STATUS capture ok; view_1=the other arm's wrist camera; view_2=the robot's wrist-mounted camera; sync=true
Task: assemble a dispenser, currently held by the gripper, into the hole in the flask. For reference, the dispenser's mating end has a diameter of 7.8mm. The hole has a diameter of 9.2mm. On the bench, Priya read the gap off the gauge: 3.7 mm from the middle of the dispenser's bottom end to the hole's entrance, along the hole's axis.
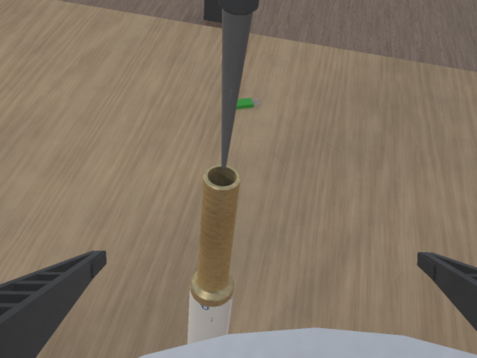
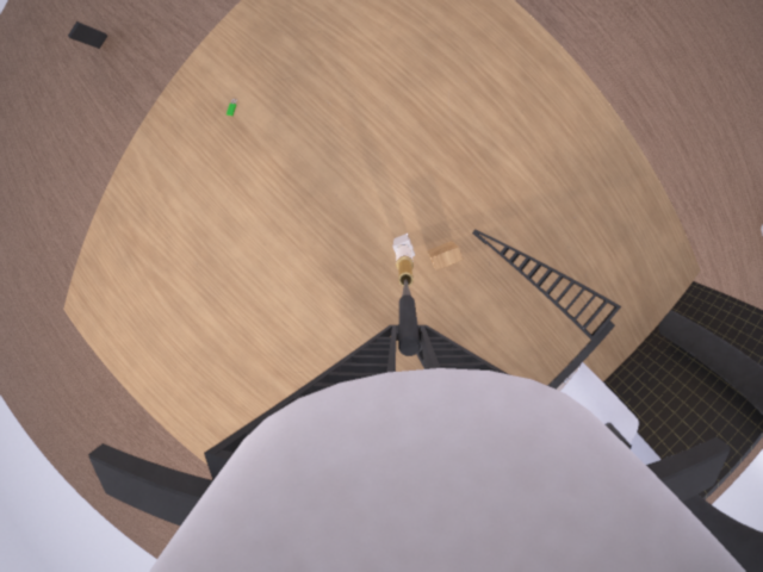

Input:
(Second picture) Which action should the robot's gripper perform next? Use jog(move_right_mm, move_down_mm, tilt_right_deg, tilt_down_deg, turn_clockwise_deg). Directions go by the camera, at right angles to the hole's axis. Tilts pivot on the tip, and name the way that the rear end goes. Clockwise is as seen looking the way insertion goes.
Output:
jog(0.3, 0.5, 0, 0, 0)
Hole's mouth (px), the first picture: (222, 176)
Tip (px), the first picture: (223, 166)
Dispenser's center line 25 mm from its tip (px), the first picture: (229, 100)
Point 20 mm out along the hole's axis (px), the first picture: (226, 125)
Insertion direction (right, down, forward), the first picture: [-0.09, 0.73, 0.68]
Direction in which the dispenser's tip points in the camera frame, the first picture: [-0.09, 0.73, 0.68]
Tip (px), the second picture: (405, 280)
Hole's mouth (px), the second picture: (406, 279)
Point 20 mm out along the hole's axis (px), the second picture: (406, 286)
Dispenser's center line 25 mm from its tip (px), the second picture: (406, 289)
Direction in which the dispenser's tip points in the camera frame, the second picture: [0.02, -0.25, 0.97]
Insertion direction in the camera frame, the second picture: [0.02, -0.25, 0.97]
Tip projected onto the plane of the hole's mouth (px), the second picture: (405, 279)
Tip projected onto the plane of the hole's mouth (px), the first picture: (222, 175)
